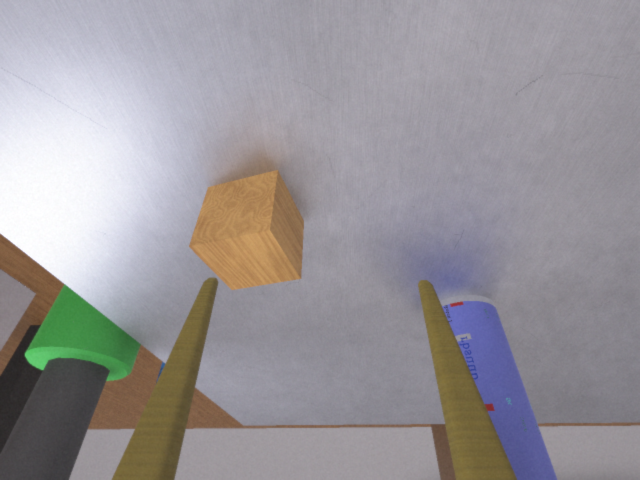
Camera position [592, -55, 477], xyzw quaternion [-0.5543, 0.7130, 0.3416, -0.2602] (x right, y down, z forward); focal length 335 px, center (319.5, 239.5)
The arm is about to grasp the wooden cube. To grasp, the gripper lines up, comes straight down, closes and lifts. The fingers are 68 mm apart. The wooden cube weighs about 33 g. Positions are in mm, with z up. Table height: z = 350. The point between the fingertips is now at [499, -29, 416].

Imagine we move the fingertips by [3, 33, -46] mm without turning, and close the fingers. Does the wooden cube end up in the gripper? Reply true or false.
false

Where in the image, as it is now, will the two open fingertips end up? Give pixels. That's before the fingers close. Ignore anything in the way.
[166, 196] and [321, 198]

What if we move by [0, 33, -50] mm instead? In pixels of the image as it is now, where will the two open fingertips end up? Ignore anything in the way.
[173, 194] and [324, 196]

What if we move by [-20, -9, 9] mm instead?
[263, 326] and [451, 328]

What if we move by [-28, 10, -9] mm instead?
[232, 299] and [392, 301]

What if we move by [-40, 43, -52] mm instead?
[201, 248] and [324, 250]

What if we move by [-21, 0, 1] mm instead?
[243, 311] and [420, 313]

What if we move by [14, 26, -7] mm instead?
[132, 250] and [334, 253]

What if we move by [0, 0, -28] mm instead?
[232, 219] and [405, 221]
